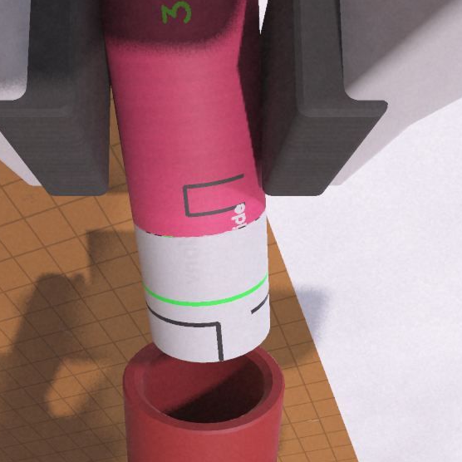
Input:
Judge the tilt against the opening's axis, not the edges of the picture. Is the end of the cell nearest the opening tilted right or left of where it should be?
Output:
right

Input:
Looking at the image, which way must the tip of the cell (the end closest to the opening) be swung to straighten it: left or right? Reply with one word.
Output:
left

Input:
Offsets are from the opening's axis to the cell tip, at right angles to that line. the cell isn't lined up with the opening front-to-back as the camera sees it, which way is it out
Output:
forward, toward the camera

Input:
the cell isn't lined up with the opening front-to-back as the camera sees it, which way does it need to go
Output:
back, away from the camera

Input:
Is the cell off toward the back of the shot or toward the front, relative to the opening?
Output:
Toward the front

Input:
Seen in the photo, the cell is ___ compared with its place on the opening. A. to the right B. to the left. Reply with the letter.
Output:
A
